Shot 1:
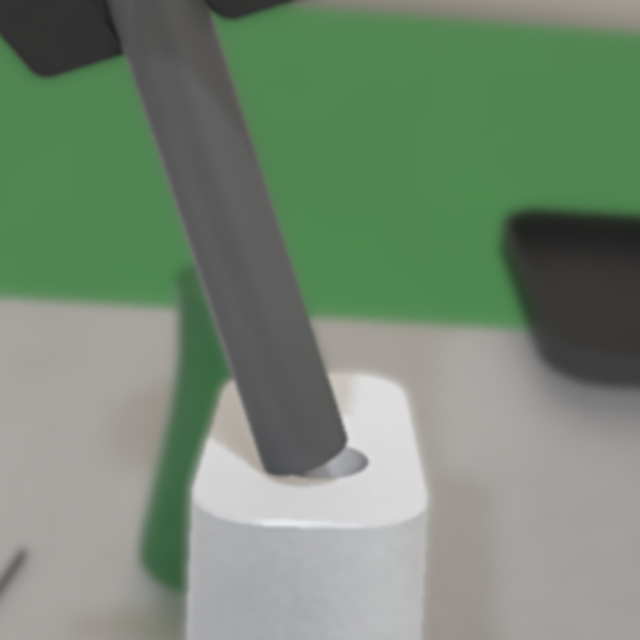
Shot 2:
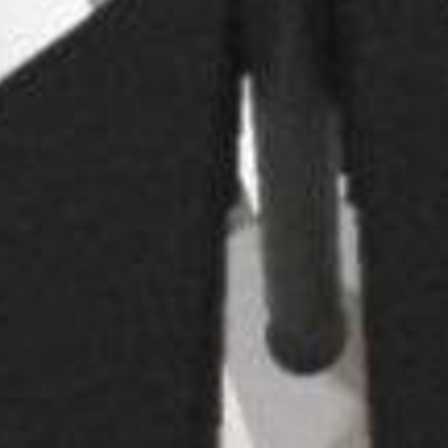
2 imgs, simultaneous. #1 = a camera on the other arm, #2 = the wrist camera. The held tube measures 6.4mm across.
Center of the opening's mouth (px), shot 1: x=319, y=459
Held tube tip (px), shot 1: x=305, y=451
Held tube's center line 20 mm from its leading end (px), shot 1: x=218, y=187
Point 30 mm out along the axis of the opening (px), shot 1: x=337, y=49
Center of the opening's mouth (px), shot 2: x=306, y=332
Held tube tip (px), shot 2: x=303, y=296
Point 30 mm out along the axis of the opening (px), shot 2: x=173, y=231
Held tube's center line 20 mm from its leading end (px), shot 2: x=296, y=175
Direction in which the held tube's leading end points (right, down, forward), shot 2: [0.04, 0.59, 0.81]
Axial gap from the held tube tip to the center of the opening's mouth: 1.5 mm
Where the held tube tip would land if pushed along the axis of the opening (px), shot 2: x=308, y=301
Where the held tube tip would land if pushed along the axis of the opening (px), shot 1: x=304, y=472
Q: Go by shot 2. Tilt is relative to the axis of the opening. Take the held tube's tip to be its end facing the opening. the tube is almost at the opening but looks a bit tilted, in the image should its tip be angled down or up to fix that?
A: its tip should be angled up.
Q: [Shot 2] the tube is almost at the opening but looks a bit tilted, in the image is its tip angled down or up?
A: its tip is angled down.
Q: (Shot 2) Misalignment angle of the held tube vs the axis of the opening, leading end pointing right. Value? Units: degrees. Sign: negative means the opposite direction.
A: -17
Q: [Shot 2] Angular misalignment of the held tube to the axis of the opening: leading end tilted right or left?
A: Left
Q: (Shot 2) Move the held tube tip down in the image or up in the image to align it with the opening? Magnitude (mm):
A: 2.6 mm down
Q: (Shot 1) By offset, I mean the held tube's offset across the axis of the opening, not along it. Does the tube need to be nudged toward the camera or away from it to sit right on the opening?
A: Away from it
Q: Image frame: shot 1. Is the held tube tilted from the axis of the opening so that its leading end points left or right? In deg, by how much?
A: 19° right
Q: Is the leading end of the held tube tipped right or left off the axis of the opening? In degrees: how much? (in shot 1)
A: 19° right
